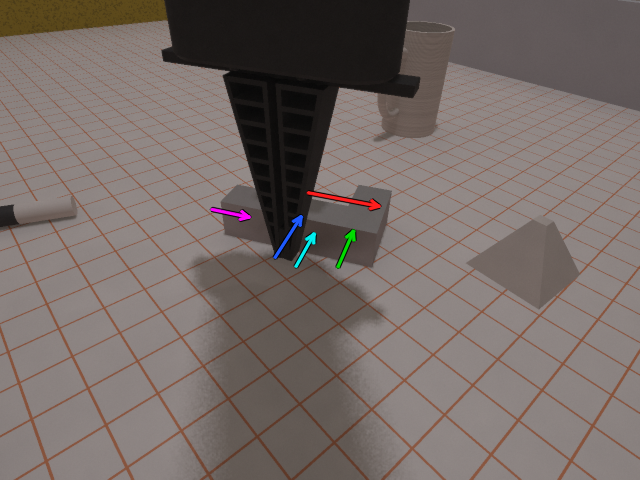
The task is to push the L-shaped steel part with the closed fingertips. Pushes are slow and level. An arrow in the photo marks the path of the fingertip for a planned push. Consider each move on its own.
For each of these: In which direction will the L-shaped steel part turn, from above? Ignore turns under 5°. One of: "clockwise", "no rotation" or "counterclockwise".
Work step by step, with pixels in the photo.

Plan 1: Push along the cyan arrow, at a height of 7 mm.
Center of mass: [316, 221]
Path: [296, 266] to [314, 234]
Looking along the push, its line passes 1 mm left of the center of mass.
That leaves almost no lever to turn it.
Answer: no rotation

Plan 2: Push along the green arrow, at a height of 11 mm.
Center of mass: [316, 221]
Path: [338, 266] to [353, 231]
Looking along the push, its line passes 28 mm right of the center of mass.
Pushing on the right turns it counterclockwise.
Answer: counterclockwise
